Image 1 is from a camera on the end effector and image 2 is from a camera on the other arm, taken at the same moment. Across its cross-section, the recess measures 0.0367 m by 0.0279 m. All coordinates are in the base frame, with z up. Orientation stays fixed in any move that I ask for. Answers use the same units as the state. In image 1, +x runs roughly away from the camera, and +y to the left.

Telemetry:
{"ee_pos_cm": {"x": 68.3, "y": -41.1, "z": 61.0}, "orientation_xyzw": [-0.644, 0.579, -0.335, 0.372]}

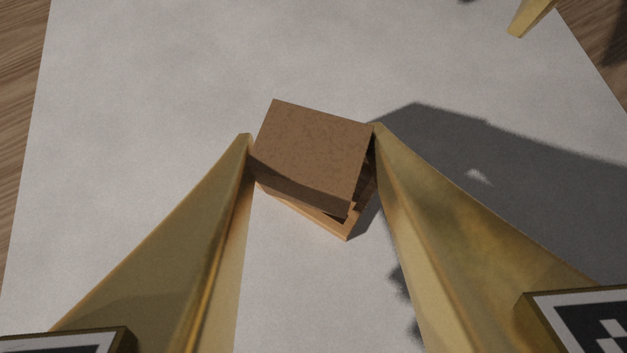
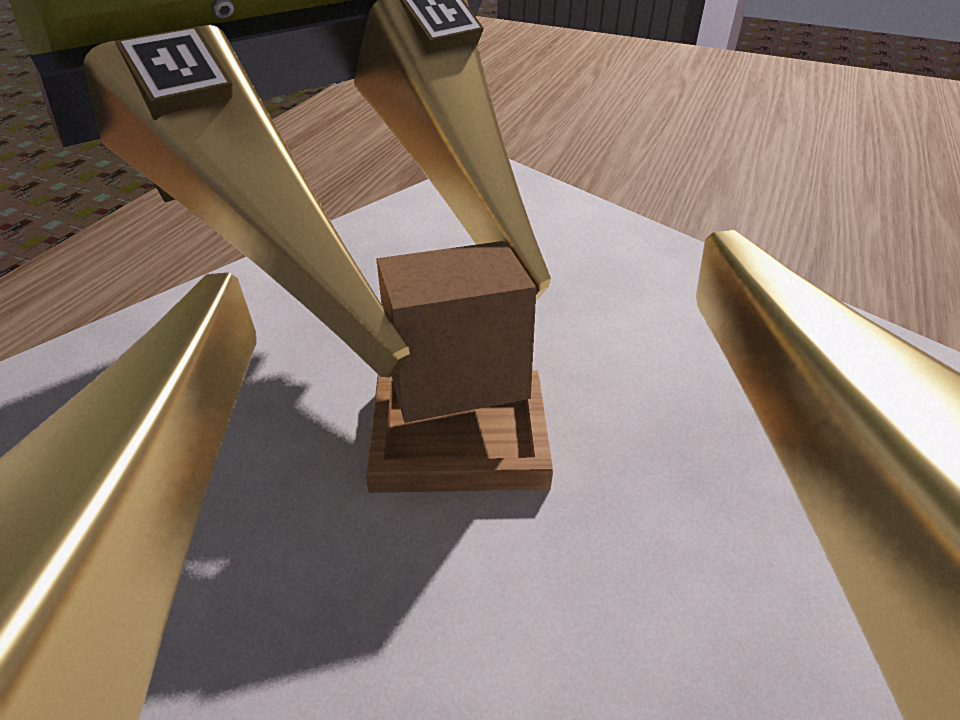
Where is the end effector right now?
{"x": 68.3, "y": -41.1, "z": 61.0}

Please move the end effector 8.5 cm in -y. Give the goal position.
{"x": 68.3, "y": -49.6, "z": 61.0}

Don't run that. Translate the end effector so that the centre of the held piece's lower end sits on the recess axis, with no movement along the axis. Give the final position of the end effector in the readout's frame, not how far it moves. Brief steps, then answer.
Now at {"x": 68.3, "y": -41.1, "z": 61.0}
Move by {"x": 0.5, "y": -0.3, "z": 0.0}
x: 68.3 + 0.5 = 68.8
y: -41.1 - 0.3 = -41.4
z: 61.0 + 0.0 = 61.0
=> {"x": 68.8, "y": -41.4, "z": 61.0}
